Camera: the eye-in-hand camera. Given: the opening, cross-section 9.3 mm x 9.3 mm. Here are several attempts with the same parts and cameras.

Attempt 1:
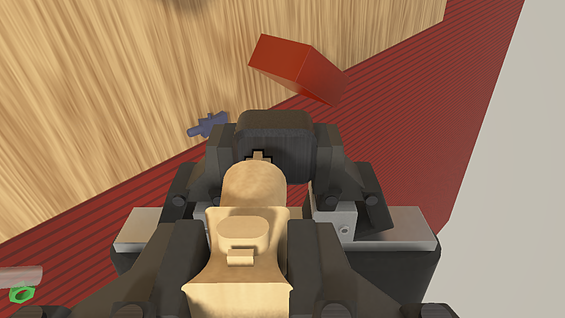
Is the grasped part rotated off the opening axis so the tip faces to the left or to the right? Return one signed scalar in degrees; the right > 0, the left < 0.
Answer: 0
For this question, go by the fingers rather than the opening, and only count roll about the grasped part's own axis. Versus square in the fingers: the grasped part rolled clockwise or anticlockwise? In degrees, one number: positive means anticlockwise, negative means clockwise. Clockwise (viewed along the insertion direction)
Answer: 0
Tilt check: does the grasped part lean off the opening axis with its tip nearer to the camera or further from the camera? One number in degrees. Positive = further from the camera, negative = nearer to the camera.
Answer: 0
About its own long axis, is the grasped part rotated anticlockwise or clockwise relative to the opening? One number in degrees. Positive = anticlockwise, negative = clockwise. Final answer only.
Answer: 0
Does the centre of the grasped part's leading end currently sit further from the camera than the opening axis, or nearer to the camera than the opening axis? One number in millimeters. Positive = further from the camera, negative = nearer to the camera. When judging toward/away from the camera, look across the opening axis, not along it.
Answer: 0.0

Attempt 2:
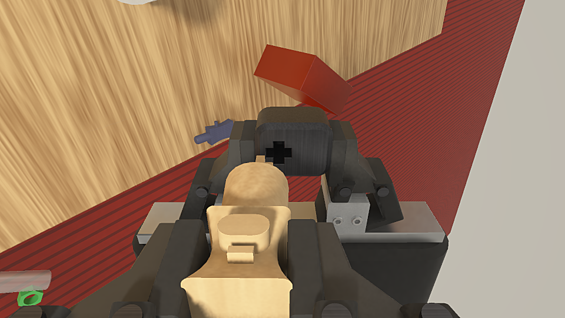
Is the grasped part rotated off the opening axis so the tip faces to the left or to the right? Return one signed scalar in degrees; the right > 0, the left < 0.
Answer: 1
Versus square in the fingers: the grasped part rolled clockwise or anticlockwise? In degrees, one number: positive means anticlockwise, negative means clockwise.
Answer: 0
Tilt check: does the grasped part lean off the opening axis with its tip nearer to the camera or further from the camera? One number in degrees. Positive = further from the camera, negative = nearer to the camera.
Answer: 0
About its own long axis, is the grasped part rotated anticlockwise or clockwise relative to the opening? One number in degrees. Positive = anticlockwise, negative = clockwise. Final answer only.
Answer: 0
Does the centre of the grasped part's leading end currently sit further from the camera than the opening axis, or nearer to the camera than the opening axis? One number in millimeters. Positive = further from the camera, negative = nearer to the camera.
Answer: 0.6

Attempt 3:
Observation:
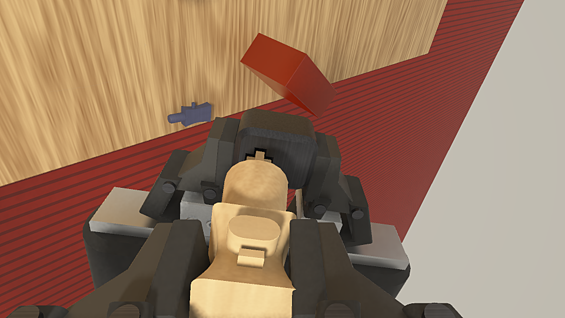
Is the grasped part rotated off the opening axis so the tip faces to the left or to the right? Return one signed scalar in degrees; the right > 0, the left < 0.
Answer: 0
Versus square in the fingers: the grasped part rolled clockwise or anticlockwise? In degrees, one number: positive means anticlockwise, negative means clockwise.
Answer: -10
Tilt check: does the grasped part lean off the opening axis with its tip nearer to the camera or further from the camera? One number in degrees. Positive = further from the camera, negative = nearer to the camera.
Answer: 0
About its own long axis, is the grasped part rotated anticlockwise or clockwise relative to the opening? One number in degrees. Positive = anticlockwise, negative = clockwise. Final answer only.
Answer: 0
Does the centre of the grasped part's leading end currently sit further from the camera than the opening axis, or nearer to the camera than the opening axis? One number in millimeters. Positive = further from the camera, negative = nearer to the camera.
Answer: -0.4

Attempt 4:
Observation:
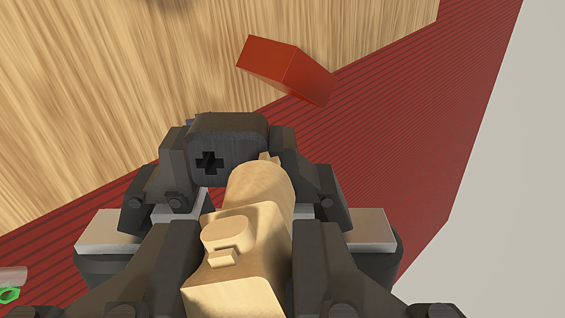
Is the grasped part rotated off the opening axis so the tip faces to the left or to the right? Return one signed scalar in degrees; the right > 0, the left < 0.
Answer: 4
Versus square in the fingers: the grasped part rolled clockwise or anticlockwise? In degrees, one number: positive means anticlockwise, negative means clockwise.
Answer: 18
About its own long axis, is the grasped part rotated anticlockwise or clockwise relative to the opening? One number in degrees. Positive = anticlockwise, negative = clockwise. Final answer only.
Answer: 18
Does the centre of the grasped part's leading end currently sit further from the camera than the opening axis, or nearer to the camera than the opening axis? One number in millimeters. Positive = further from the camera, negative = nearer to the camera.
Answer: -5.7

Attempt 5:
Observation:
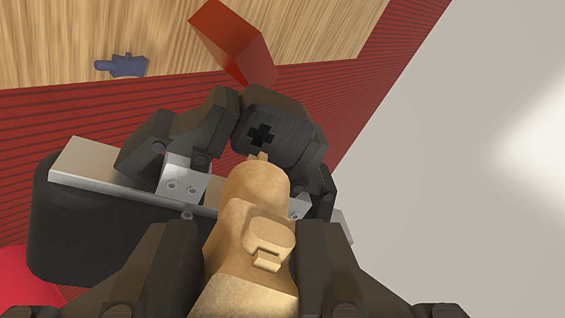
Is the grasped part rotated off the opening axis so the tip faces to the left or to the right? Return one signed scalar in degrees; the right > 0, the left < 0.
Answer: 8
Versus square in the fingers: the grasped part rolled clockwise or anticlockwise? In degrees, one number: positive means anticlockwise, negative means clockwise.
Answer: -28
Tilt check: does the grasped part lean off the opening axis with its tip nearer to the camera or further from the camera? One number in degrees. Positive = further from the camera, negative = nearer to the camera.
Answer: 6
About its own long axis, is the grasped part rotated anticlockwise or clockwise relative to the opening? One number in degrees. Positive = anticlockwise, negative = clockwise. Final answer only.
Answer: -1
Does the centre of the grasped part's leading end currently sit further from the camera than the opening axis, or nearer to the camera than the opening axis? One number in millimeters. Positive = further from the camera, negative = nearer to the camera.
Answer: 3.7

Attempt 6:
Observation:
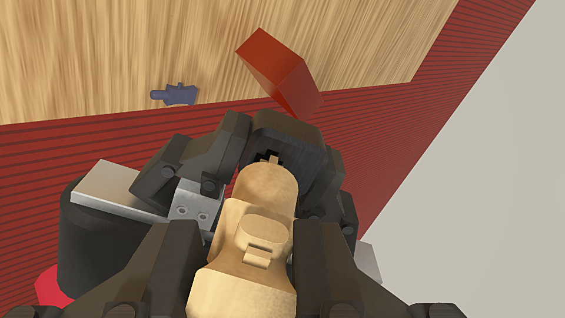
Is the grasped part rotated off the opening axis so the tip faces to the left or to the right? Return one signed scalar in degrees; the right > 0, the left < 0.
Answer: 5
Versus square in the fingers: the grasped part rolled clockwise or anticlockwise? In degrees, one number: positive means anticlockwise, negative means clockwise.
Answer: -19
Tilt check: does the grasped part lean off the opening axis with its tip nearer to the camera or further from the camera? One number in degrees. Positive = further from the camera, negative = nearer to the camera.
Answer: 2
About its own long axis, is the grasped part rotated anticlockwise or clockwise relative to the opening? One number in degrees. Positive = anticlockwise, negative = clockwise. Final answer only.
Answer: 4
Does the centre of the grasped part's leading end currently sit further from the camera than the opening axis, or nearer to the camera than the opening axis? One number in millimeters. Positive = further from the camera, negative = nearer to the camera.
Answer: 0.9

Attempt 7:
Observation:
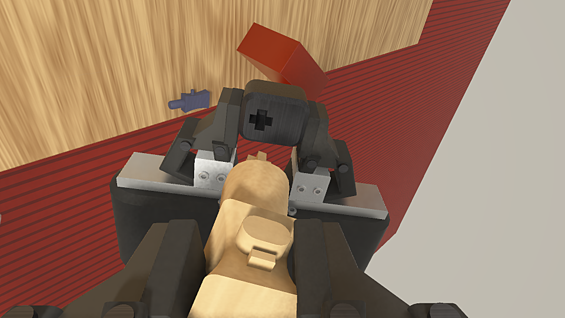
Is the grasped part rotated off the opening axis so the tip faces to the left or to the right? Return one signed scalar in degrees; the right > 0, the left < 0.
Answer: 1
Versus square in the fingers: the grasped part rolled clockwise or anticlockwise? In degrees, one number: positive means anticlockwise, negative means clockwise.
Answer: -22
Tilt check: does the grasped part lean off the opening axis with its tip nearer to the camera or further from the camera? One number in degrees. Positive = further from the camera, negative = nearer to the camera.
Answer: 1
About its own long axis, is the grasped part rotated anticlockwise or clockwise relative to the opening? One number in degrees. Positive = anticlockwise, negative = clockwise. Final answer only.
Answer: -12
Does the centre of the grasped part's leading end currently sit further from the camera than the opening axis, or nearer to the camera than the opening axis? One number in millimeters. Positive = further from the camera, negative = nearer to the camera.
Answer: 1.5

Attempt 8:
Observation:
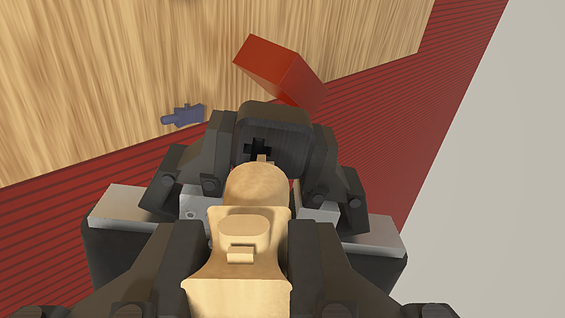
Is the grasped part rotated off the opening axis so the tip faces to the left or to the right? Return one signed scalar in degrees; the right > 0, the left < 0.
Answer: 3
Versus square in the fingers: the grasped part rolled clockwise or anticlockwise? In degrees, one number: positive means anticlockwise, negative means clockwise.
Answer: 0
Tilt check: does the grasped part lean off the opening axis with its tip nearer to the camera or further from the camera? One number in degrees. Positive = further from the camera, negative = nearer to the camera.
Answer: 1
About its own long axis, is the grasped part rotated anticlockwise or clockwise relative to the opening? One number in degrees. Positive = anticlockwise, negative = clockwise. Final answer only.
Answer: 10
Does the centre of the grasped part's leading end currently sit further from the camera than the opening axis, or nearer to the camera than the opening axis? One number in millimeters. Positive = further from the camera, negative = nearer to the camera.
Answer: 3.1
